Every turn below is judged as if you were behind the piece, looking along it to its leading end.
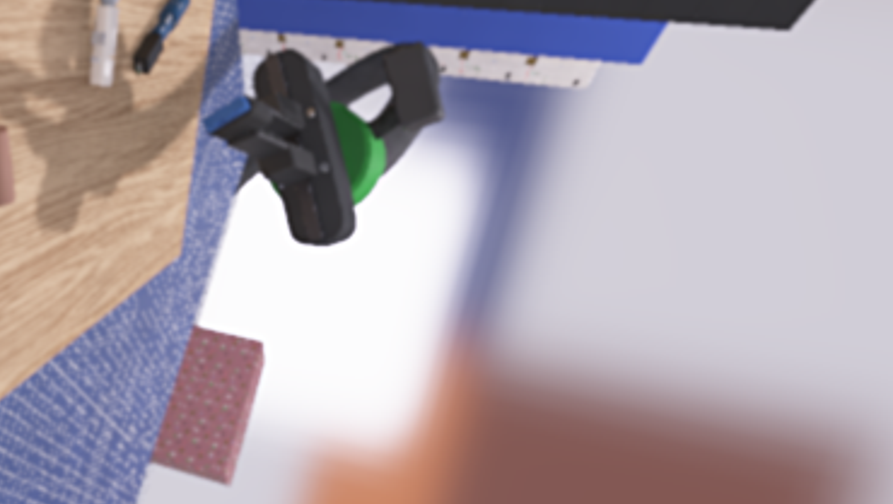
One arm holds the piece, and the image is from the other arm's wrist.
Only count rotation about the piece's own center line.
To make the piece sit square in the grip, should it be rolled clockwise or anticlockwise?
anticlockwise
